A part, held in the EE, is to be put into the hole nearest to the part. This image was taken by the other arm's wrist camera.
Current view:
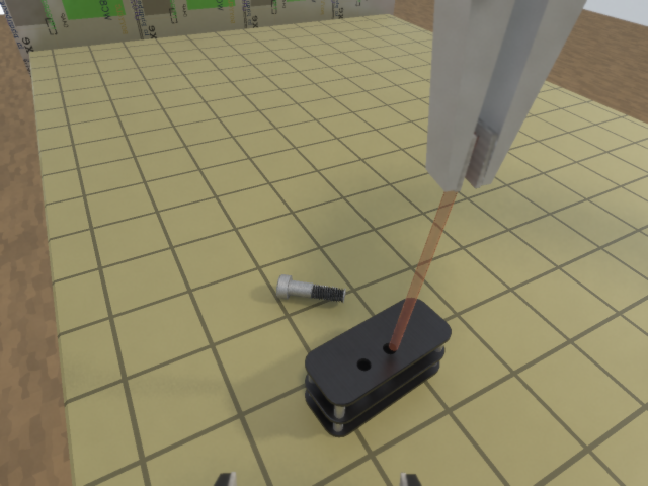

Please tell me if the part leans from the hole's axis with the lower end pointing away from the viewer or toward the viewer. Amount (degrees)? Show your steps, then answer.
If it were straight, the part would be seen about 37° from end-on
It's seen about 40° from end-on
Its rear end leans 40 - 37 = 3° away from the viewer, so its lower end points toward the viewer
=> toward, 3 degrees
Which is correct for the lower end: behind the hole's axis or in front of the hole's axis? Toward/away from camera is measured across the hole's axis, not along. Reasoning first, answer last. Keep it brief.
Lower end at (393, 347), hole at (389, 348)
Gap along the axis ≈ 4.8 mm
Pushed straight in, it lands at (392, 352)
Its miss has a component of 3.4 px toward the viewer
Scale that way ≈ 1.65 px/mm
Offset = 3.4 / 1.65 = 2.1 mm
=> in front
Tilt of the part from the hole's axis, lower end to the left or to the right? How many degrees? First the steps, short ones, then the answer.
Lower end at (393, 347)
50 mm back along its center line: (420, 273)
If it were straight, that would be at (409, 274)
The difference has a component of 11.0 px to the right
At about 2.46 px/mm, that's 11.0 / 2.46 = 4.5 mm
Its rear end leans asin(4.5 / 50) = 5° that way, so its lower end points to the left
=> left, 5 degrees
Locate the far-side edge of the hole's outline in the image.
(390, 343)
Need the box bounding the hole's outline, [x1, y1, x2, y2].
[382, 342, 396, 354]
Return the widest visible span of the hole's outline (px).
14 px
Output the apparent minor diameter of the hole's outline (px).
11 px
